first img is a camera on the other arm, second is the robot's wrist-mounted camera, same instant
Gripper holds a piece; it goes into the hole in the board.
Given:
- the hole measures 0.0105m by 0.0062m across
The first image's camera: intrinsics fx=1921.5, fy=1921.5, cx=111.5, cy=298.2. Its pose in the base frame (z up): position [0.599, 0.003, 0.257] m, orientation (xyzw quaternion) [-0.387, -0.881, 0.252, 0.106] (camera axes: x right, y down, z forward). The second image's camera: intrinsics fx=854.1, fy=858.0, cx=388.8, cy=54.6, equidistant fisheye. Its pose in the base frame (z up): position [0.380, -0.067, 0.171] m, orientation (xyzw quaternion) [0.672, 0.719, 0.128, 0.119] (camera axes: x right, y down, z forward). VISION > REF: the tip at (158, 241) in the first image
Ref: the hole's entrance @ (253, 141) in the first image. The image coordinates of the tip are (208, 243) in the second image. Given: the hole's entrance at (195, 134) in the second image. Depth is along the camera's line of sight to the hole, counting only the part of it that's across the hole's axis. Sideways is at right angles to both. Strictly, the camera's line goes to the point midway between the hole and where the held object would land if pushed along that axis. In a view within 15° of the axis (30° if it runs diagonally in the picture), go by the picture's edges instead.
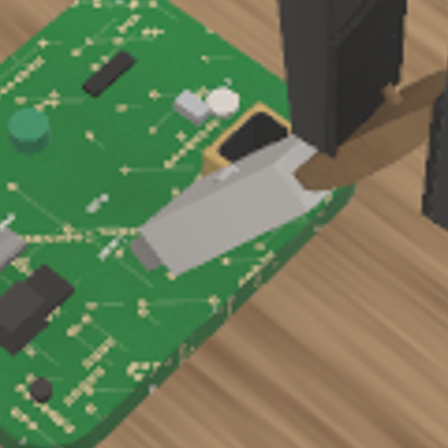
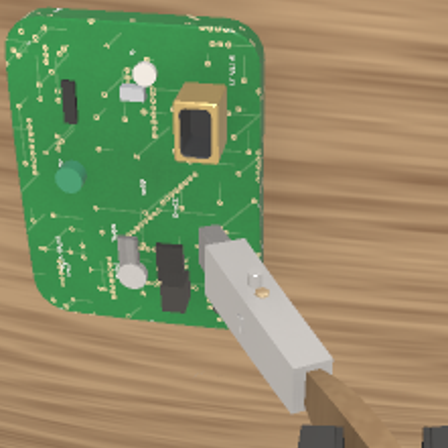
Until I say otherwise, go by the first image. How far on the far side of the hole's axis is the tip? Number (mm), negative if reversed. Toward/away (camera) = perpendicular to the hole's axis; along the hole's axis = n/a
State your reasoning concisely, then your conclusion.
The first image: tip at (158, 241), hole at (253, 141)
The second image: tip at (208, 243), hole at (195, 134)
Let g be the gap along the axis, d the offset away from the first image's camera, and s the offset to the right in the first image
s ≈ -13.3 mm
In the first image it looks -15.9 mm out along the axis: 0.6 g + 0.8 d + 0.03 s = -15.9
In the second image it looks 19.9 mm out along the axis: 0.48 g - 0.41 d - 0.78 s = 19.9
Solving: g = 2.0 mm, d = -20.9 mm
Final answer: -20.9
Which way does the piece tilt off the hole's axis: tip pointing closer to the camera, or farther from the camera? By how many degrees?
20° farther
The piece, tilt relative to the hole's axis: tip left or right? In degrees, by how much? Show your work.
Tip at (158, 241)
50 mm back along its center line: (319, 163)
If it were straight, that would be at (164, 22)
The difference has a component of 163.4 px right
At about 8.03 px/mm, that's 163.4 / 8.03 = 20.3 mm
Its rear end leans asin(20.3 / 50) = 24° that way, so its tip points left
Final answer: 24° left
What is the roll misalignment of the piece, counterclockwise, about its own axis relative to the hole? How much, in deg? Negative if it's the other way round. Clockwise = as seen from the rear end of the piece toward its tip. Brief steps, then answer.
Across its tip, its midline runs from (149, 228) to (168, 254)
Matched to the hole, that would run from (148, 229) to (168, 253)
So it's rolled about 2° clockwise
Final answer: -2
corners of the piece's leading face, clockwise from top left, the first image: (128, 246), (169, 211), (188, 236), (147, 271)
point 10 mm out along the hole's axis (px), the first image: (257, 101)
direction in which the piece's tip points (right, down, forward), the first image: [-0.38, 0.17, 0.91]
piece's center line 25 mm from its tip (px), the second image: (254, 308)
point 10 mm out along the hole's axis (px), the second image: (184, 156)
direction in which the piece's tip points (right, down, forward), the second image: [-0.51, -0.32, 0.80]
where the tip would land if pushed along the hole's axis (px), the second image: (210, 238)
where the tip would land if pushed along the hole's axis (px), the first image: (158, 249)
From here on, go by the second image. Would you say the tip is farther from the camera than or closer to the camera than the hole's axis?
farther
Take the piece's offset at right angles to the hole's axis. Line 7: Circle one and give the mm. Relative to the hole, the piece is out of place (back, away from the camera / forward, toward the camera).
Back, away from the camera, 22.2 mm
